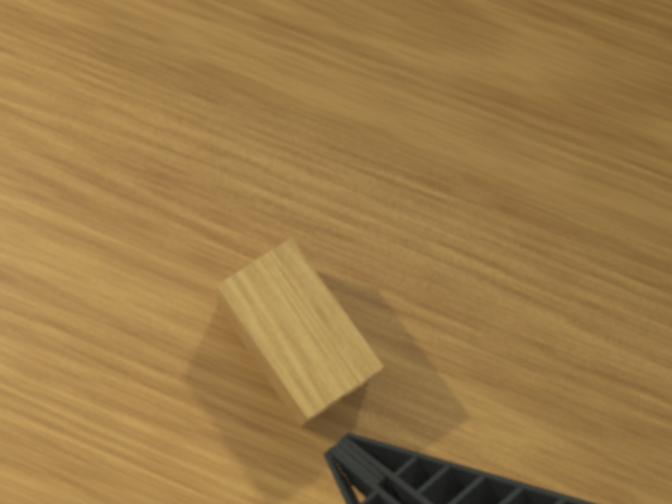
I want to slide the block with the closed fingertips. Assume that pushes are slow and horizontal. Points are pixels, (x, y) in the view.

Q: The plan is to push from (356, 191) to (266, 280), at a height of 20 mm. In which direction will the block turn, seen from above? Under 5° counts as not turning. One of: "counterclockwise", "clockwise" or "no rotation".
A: counterclockwise
